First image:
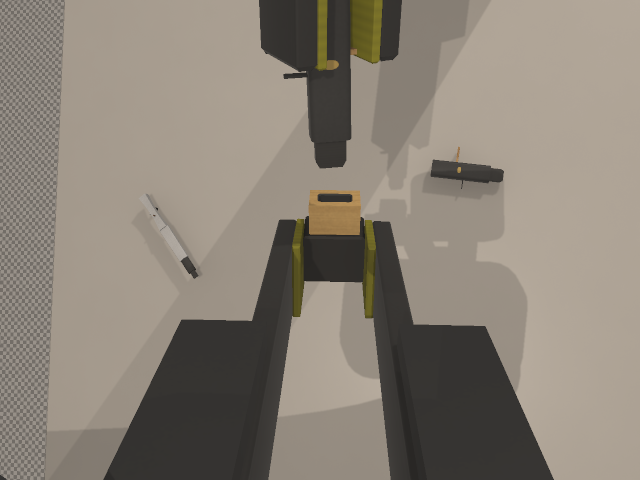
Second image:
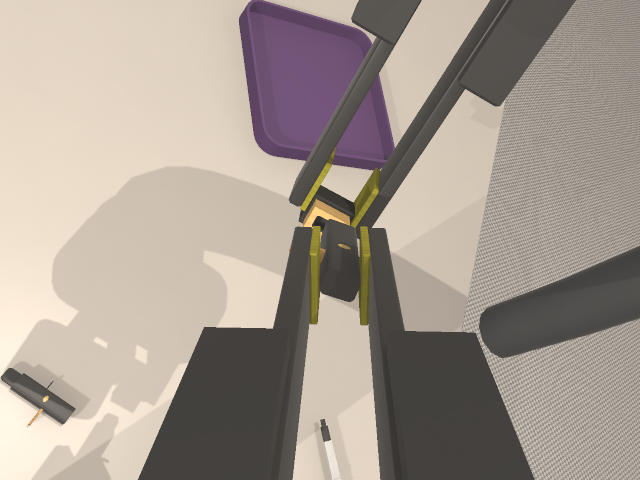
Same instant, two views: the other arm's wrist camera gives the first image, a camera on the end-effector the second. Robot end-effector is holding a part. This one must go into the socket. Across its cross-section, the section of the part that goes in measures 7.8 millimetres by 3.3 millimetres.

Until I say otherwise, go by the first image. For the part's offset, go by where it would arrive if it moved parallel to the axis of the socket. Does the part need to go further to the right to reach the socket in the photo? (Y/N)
Y
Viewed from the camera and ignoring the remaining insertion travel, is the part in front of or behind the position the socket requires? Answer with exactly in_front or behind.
in_front
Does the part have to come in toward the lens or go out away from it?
out
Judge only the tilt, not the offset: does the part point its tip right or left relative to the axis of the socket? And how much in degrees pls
Right, 2°
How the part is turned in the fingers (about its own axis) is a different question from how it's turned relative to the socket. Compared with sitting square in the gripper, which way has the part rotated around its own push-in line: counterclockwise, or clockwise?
It has rotated clockwise, by 20 degrees.
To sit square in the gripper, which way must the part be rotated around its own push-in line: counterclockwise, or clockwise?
It must be rotated counterclockwise, by 20 degrees.
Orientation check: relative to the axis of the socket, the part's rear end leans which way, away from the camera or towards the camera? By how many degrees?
Away, 1°
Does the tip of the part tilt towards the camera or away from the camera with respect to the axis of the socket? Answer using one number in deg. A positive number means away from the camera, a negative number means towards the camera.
-1
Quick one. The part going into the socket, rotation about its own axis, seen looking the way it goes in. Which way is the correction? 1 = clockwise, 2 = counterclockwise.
1
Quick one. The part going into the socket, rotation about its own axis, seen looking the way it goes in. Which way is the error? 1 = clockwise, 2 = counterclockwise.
2
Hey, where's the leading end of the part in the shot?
x=330, y=165
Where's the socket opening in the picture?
x=334, y=197
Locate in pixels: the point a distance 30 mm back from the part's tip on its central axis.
x=327, y=44
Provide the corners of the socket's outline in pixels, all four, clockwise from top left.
x=319, y=193, x=350, y=194, x=351, y=201, x=318, y=201
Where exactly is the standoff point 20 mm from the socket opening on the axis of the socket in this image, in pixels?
x=336, y=128
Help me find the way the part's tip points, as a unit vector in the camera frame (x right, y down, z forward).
[0.03, 0.87, 0.49]
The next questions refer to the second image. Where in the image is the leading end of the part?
x=337, y=225
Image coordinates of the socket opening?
x=326, y=227
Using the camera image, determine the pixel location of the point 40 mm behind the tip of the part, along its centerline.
x=340, y=280
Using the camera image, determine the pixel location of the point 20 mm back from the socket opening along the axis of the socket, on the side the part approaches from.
x=324, y=248
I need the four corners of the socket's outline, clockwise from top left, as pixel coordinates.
x=318, y=216, x=340, y=227, x=333, y=237, x=312, y=226
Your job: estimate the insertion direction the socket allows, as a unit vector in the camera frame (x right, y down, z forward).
[0.04, -0.36, 0.93]
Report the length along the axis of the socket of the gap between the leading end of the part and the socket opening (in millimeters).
12.4 mm
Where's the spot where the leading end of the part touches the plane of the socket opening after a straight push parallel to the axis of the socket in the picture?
x=338, y=213
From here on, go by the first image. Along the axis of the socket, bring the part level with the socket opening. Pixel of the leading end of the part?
x=330, y=208
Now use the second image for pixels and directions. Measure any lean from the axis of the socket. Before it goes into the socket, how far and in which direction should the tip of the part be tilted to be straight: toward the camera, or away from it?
2° away from the camera
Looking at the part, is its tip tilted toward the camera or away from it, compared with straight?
toward
